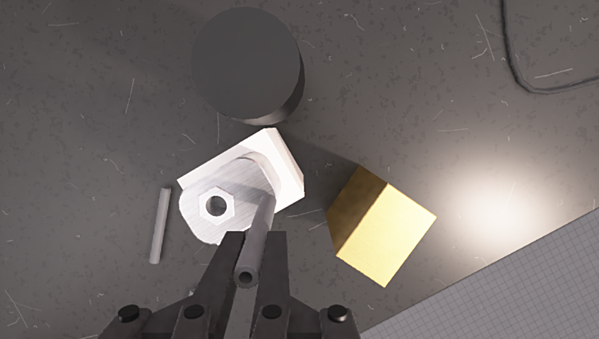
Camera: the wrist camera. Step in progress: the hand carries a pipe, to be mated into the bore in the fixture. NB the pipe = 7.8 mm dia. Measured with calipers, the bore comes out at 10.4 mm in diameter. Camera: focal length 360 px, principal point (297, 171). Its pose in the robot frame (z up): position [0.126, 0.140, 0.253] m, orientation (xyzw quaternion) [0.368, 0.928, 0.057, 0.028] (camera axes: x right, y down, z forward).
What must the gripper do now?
Swing the pipe's rear end 8° up in the image, pivoting on its tip. Shift the pipe 25 mm left and 3 mm down in the image. Then guide it straight in.

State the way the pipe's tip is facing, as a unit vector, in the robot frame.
[-0.10, -0.09, -0.99]

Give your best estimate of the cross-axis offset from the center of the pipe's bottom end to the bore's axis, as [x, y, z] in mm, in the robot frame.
[20.1, -15.4, 0.0]

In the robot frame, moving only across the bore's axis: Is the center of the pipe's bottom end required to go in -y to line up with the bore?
yes

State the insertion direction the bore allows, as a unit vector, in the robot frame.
[0.00, 0.00, -1.00]

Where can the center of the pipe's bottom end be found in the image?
(268, 201)

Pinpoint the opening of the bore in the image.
(216, 206)

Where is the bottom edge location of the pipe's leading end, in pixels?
(268, 209)

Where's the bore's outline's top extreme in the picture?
(215, 195)

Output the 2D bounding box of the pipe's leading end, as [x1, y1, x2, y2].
[260, 194, 276, 209]

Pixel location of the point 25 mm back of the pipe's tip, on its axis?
(262, 222)

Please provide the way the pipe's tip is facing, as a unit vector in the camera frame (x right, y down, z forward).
[0.02, -0.26, 0.97]

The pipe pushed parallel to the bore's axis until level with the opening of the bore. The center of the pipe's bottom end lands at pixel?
(268, 200)
